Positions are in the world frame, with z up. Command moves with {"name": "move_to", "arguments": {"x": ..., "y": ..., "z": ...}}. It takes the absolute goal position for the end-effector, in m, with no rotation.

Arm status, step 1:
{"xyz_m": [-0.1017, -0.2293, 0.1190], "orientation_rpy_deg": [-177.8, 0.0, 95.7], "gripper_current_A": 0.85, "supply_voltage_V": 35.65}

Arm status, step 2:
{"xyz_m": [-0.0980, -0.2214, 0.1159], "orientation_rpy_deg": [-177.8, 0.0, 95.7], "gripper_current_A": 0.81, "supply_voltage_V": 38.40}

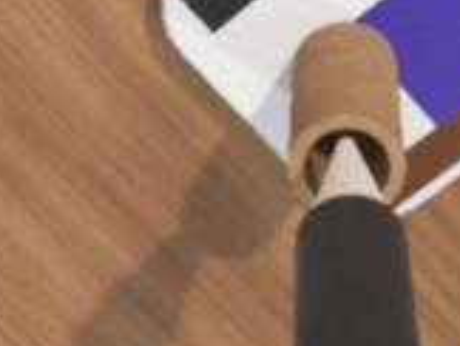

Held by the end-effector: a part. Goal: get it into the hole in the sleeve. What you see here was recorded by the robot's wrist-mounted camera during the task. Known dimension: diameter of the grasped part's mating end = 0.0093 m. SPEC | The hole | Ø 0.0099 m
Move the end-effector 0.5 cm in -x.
{"name": "move_to", "arguments": {"x": -0.1030, "y": -0.2214, "z": 0.1159}}

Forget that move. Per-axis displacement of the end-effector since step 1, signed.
[0.0037, 0.0079, -0.0031]

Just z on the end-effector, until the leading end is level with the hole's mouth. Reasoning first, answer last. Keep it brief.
Now at [-0.0980, -0.2214, 0.1159]
Move by [0.0000, 0.0000, -0.0027]
x: -0.0980 + 0.0000 = -0.0980
y: -0.2214 + 0.0000 = -0.2214
z: 0.1159 - 0.0027 = 0.1132
Final answer: {"name": "move_to", "arguments": {"x": -0.0980, "y": -0.2214, "z": 0.1132}}
